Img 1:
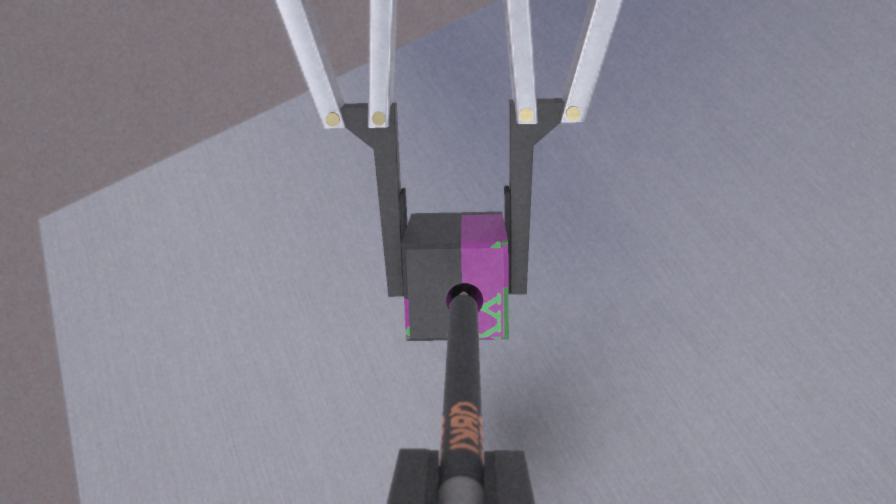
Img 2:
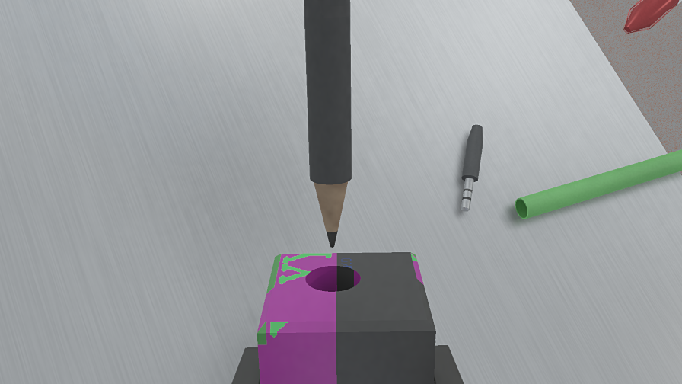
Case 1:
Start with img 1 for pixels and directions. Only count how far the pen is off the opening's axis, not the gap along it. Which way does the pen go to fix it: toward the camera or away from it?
Away from the camera, 6 mm.
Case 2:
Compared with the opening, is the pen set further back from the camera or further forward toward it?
Further forward
